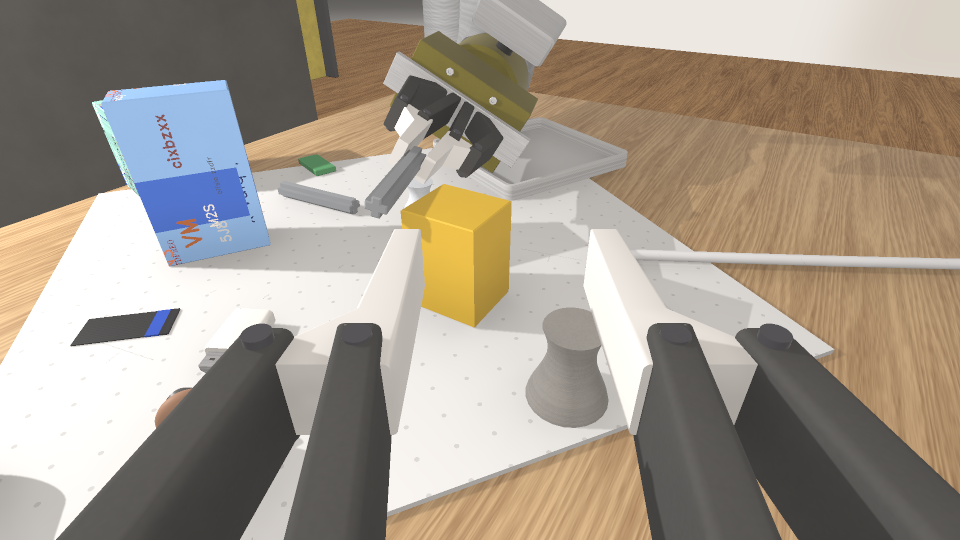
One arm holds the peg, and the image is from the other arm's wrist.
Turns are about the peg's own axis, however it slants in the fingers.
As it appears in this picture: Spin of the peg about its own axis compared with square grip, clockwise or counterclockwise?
counterclockwise

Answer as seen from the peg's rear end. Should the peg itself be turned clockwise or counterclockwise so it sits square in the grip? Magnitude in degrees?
counterclockwise, 18°

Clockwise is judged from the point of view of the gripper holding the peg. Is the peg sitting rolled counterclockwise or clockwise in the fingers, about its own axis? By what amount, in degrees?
clockwise, 18°

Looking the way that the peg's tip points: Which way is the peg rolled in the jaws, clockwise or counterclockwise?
clockwise
